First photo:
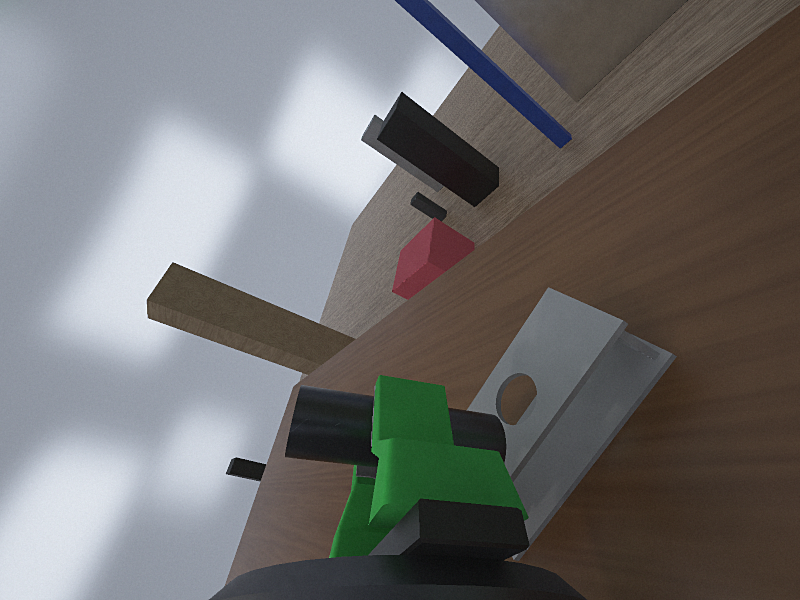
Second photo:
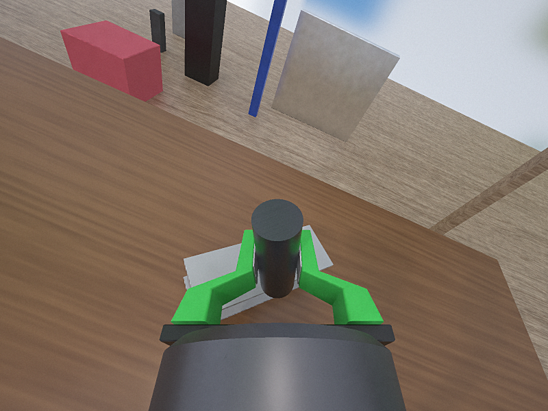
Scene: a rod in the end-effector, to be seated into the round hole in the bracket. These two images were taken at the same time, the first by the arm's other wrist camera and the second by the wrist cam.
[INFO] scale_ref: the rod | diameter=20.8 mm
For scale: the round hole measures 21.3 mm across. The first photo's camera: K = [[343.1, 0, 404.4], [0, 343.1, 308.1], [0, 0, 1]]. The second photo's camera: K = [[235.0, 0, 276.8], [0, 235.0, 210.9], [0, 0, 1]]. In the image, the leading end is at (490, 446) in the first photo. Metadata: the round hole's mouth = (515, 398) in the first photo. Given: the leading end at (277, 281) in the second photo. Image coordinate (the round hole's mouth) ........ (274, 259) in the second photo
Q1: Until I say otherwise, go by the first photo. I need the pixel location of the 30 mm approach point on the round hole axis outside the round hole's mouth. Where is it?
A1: (457, 373)
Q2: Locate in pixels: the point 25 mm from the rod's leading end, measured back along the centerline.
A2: (420, 436)
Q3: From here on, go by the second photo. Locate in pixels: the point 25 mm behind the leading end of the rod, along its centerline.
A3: (277, 263)
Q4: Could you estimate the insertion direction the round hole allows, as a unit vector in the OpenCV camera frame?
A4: [-0.30, 0.59, 0.75]
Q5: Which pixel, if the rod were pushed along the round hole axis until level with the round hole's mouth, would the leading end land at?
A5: (269, 290)
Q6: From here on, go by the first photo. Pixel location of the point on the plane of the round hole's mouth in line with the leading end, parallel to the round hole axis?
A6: (524, 458)
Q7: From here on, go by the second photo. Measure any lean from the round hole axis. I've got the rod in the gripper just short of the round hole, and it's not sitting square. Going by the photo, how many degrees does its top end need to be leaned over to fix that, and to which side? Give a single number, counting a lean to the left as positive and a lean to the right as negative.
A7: -17°
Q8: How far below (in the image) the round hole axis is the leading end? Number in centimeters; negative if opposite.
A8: 2.30
